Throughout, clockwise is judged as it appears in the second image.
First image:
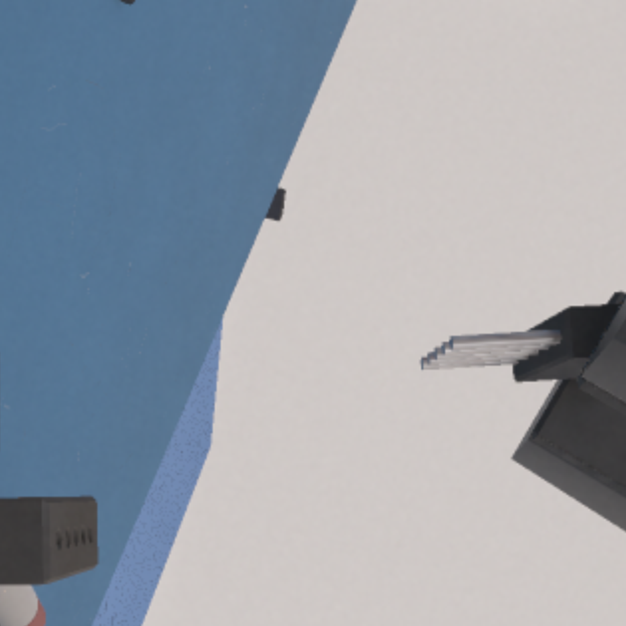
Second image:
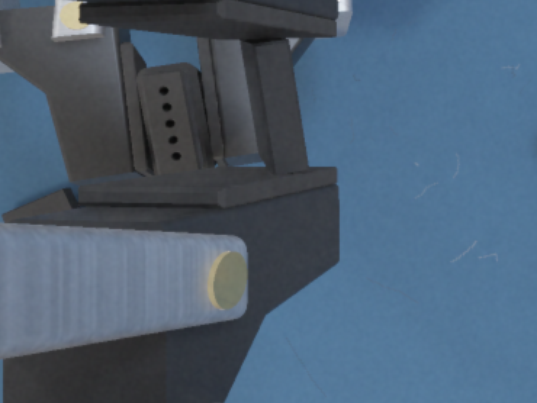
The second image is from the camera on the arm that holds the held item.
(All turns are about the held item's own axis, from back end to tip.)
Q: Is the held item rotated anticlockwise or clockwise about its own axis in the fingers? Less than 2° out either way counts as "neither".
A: anticlockwise
